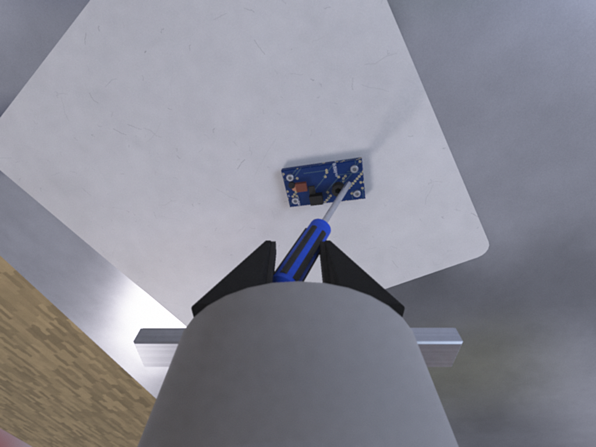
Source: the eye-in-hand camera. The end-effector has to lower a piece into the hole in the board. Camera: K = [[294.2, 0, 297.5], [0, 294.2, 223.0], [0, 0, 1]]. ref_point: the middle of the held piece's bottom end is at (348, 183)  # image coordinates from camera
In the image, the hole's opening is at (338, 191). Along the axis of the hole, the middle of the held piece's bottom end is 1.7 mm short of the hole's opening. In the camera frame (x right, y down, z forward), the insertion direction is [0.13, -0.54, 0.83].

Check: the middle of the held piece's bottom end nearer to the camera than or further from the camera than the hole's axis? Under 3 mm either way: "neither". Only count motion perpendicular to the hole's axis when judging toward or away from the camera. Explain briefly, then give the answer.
Leading end at (348, 183), hole at (338, 191)
Gap along the axis ≈ 1.7 mm
Pushed straight in, it lands at (348, 182)
Its miss has a component of 8.4 px nearer to the camera
Scale that way ≈ 1.35 px/mm
Offset = 8.4 / 1.35 = 6.2 mm
=> nearer

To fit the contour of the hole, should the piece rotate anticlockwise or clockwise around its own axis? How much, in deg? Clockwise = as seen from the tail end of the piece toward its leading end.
Unclear from this view: probably between 20 degrees clockwise and 28 degrees anticlockwise. I'd look again from closer, or from another side.

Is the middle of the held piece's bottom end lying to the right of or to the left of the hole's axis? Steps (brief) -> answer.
Leading end at (348, 183), hole at (338, 191)
Gap along the axis ≈ 1.7 mm
Pushed straight in, it lands at (348, 182)
Its miss has a component of 10.5 px to the right
Scale that way ≈ 1.5 px/mm
Offset = 10.5 / 1.5 = 7.0 mm
=> right

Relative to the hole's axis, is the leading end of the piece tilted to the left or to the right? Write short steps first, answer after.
Leading end at (348, 183)
50 mm back along its center line: (322, 225)
If it were straight, that would be at (350, 225)
The difference has a component of 28.4 px to the left
At about 1.91 px/mm, that's 28.4 / 1.91 = 14.9 mm
Its tail end leans asin(14.9 / 50) = 17° that way, so its leading end points to the right
=> right

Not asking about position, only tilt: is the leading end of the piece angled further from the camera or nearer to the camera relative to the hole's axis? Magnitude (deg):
nearer, 2 degrees
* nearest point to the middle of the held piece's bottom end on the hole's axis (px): (338, 192)
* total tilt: 17 degrees
